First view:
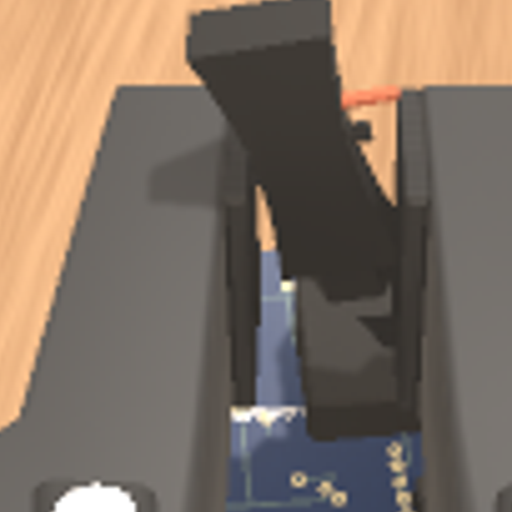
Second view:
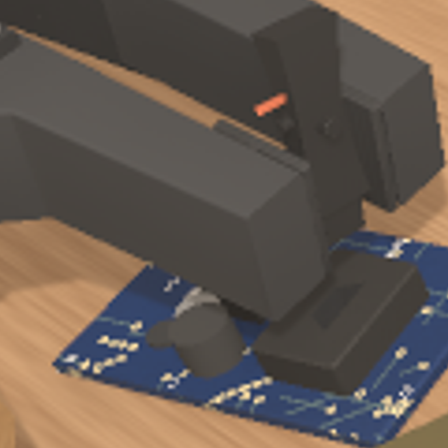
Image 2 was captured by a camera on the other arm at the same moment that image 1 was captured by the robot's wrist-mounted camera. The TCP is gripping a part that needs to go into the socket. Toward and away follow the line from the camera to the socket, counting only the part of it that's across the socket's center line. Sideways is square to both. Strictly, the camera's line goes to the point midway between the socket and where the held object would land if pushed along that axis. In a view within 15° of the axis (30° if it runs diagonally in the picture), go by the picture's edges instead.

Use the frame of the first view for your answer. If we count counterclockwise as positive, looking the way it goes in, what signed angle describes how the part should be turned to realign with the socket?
6.7°
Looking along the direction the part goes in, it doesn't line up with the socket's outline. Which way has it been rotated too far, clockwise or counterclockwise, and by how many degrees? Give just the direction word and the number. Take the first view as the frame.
clockwise 6.7
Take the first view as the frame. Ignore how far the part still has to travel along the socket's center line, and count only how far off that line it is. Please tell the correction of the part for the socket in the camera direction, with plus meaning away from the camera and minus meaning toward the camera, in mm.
+1.6 mm
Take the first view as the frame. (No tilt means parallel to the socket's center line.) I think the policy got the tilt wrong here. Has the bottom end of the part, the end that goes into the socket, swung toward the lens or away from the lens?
away
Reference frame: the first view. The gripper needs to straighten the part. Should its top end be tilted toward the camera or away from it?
away
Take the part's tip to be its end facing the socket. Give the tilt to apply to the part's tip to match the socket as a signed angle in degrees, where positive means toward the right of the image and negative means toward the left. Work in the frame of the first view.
-14.9°
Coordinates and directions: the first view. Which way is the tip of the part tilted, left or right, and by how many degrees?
Right, 14.9 degrees
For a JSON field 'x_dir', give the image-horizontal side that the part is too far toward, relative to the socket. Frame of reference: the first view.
left
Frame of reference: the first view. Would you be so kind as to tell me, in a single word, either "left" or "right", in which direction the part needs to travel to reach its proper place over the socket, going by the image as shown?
right
